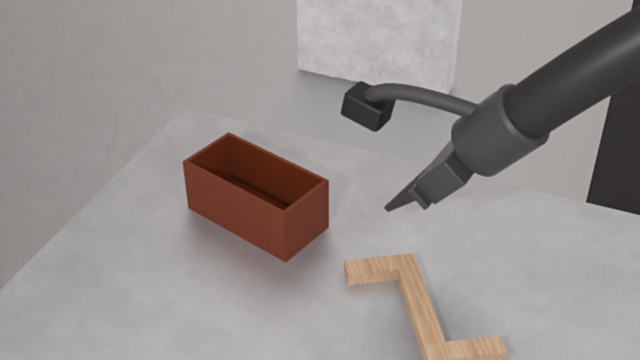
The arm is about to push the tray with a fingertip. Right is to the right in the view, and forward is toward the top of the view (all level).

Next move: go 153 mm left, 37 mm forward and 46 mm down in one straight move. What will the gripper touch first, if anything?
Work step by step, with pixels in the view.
Path of the gripper's tip: [387, 208] to [230, 220]
Height above the table: 47 mm to 1 mm
After 65 mm, a finger hits the tray at [321, 209].
Answer: The tray
